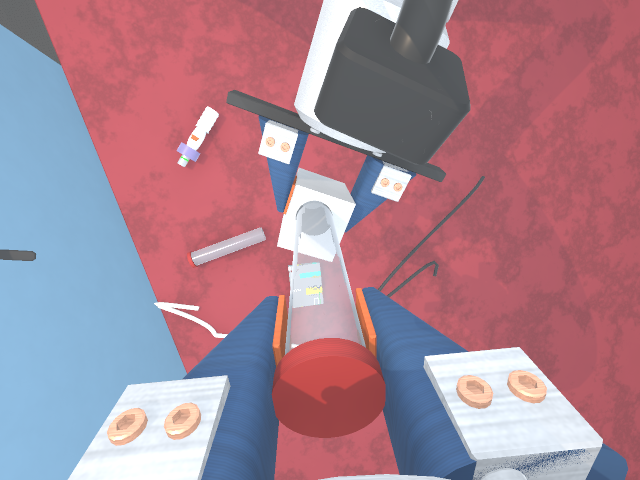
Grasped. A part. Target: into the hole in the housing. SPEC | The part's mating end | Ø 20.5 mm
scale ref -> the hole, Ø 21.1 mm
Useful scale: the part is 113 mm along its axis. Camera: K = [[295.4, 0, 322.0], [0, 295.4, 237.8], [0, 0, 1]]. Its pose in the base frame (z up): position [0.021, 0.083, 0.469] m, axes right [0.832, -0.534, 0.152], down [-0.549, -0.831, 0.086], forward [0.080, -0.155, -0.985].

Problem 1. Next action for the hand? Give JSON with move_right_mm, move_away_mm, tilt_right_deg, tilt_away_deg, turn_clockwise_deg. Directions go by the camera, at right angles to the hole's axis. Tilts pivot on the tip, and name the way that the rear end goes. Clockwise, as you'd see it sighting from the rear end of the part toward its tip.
{"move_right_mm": -0.2, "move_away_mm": -0.1, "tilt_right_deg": 0, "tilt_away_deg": 0, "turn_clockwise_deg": 0}

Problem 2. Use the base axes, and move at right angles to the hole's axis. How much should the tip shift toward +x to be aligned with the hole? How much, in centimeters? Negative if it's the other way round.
-0.01

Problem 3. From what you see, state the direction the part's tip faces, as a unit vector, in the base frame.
[0.25, 0.21, -0.94]

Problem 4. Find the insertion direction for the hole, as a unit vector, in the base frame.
[0.25, 0.22, -0.94]

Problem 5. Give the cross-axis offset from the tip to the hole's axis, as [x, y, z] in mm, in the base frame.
[-0.1, 0.2, 0.0]

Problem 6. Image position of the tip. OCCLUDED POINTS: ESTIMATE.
[314, 219]

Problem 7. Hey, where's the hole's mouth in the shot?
[314, 218]

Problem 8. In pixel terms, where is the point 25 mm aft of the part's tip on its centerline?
[316, 237]

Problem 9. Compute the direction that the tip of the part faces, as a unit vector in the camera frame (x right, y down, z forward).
[-0.05, -0.40, 0.92]

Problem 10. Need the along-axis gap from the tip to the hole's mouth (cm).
0.15 cm

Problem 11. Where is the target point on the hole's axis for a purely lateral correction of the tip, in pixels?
[314, 219]

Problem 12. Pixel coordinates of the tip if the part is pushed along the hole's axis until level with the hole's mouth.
[314, 218]

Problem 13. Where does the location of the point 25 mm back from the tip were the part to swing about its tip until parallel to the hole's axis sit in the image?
[316, 237]
